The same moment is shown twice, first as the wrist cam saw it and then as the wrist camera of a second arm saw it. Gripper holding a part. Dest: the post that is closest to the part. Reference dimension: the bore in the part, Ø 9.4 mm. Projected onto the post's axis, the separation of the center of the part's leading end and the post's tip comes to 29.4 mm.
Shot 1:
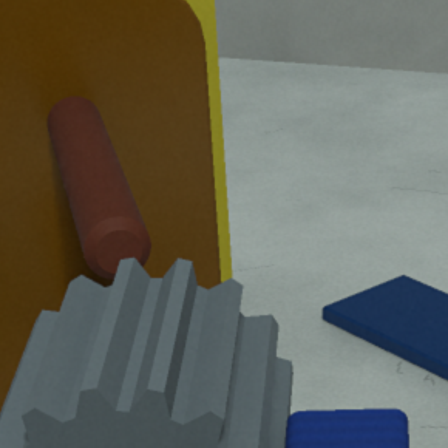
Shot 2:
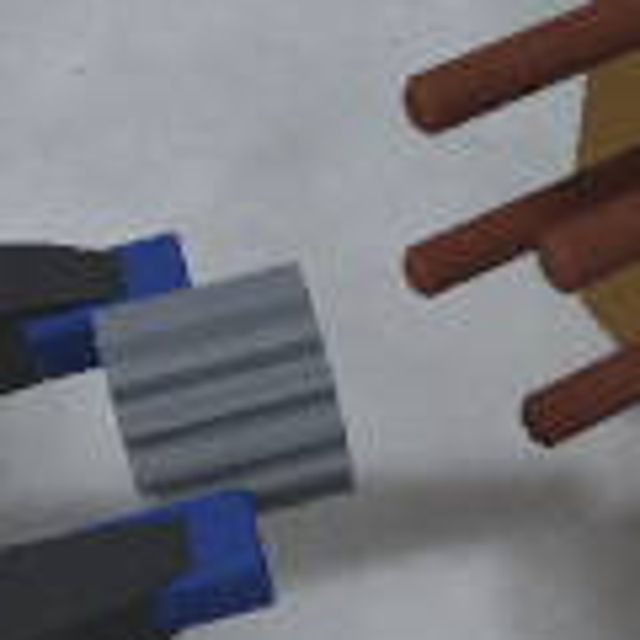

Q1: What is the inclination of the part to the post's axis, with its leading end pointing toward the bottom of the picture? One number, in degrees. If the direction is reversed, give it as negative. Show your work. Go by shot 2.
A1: Leading end at (325, 377)
20 mm back along its center line: (147, 423)
If it were straight, that would be at (162, 453)
The difference has a component of 33.8 px toward the top of the picture
At about 9.39 px/mm, that's 33.8 / 9.39 = 3.6 mm
Its rear end leans asin(3.6 / 20) = 10° that way, so its leading end points toward the bottom of the picture
Answer: +10
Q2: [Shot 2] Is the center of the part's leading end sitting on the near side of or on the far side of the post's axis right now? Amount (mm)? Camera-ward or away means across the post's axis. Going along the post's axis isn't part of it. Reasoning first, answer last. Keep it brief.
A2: Shot 2: leading end at (325, 377), post at (549, 267)
Shot 1: leading end at (158, 377), post at (119, 251)
Let g be the gap along the axis, d the offset away from shot 2's camera, and s the offset downward in shot 2
s ≈ 0.6 mm
In shot 2 it looks 27.1 mm out along the axis: 0.91 g + 0.42 d = 27.1
In shot 1 it looks -0.3 mm across the axis (right is positive): -0.75 d + 0.66 s = -0.3
Solving: g = 29.4 mm, d = 0.9 mm
Answer: far side, 0.9 mm
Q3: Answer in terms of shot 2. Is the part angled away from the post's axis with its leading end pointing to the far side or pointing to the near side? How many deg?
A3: near side, 13°
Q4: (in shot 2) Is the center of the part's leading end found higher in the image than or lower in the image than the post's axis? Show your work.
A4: Leading end at (325, 377), post at (549, 267)
Gap along the axis ≈ 29.4 mm
Pushed straight on, it lands at (548, 274)
Its miss has a component of 5.6 px toward the bottom of the picture
Scale that way ≈ 8.81 px/mm
Offset = 5.6 / 8.81 = 0.6 mm
Answer: lower
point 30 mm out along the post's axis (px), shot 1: (159, 368)
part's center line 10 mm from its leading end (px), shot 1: (145, 436)
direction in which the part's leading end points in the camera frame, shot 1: [0.00, -0.32, 0.95]
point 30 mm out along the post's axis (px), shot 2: (321, 373)
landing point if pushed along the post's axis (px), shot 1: (119, 261)
